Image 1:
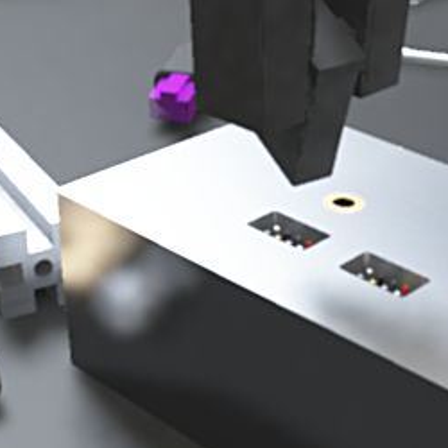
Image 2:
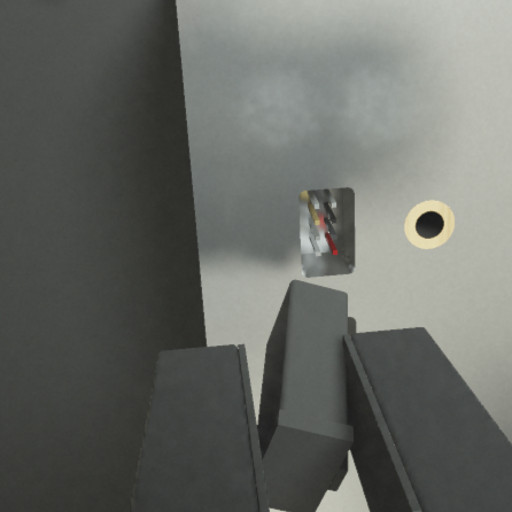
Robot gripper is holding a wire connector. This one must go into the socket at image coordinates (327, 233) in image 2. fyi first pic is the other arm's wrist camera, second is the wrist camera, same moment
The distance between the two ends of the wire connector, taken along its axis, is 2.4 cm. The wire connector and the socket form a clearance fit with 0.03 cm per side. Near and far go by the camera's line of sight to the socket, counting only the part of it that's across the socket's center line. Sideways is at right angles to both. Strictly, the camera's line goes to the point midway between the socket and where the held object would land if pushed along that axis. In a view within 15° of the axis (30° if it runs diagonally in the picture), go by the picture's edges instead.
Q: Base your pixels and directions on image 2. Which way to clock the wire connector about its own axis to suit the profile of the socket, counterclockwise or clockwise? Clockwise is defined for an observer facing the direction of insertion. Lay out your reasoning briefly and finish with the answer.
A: Across its tip, its midline runs from (277, 312) to (333, 326)
Matched to the socket, that would run from (276, 319) to (335, 320)
So it's rolled about 18° clockwise
Final answer: Counterclockwise
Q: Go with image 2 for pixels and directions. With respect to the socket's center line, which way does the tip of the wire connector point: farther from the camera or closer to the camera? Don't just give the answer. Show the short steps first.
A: Tip at (305, 319)
20 mm back along its center line: (298, 445)
If it were straight, that would be at (331, 402)
The difference has a component of 35.5 px farther from the camera
At about 7.8 px/mm, that's 35.5 / 7.8 = 4.6 mm
Its rear end leans asin(4.6 / 20) = 13° that way, so its tip points closer to the camera
Final answer: Closer
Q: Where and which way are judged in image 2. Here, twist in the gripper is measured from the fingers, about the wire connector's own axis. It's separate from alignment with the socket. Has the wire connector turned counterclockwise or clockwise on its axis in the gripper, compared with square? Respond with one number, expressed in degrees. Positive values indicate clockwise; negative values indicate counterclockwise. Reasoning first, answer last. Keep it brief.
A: Across its tip, its midline runs from (277, 312) to (333, 326)
Square in the fingers, that would run from (276, 318) to (335, 321)
So it's rolled about 16° clockwise
Final answer: 16
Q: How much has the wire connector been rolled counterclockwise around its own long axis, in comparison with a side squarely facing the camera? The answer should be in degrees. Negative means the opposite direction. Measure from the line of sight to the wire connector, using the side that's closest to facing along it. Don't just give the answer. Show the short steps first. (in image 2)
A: Across its tip, its midline runs from (277, 312) to (333, 326)
Square to the camera, that would run from (276, 317) to (335, 321)
So it's rolled about 14° clockwise
Final answer: -14
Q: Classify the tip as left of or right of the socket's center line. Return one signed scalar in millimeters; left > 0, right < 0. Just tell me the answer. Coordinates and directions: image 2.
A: 7.1
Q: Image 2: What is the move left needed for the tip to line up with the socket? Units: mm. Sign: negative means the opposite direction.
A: -7.1
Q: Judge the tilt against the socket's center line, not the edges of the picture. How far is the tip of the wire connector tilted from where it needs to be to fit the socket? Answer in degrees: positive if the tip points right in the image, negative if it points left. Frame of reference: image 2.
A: +16°
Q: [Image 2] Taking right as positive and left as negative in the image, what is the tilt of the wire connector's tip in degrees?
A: 16°
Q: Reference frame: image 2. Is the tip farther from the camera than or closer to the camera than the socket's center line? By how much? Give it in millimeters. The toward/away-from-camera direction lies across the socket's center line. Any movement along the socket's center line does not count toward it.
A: Farther, 3.1 mm
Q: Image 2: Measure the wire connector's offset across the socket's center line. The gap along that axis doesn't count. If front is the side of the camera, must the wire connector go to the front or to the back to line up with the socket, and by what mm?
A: To the front, 3.1 mm.
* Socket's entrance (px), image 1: (288, 229)
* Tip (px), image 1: (293, 155)
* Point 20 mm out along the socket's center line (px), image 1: (293, 119)
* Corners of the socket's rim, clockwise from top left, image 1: (243, 224), (274, 209), (333, 235), (302, 251)
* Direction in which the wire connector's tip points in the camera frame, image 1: [-0.16, 0.57, 0.80]
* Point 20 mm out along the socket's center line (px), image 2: (353, 288)
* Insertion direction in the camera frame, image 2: [-0.10, -0.36, 0.93]
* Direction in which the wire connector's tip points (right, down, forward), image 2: [0.08, -0.63, 0.77]
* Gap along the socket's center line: 17.2 mm
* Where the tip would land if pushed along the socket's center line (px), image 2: (289, 268)
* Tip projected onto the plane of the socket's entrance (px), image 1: (288, 251)
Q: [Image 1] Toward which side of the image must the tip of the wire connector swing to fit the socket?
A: Right
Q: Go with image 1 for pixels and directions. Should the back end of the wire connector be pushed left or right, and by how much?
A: Left, 6°
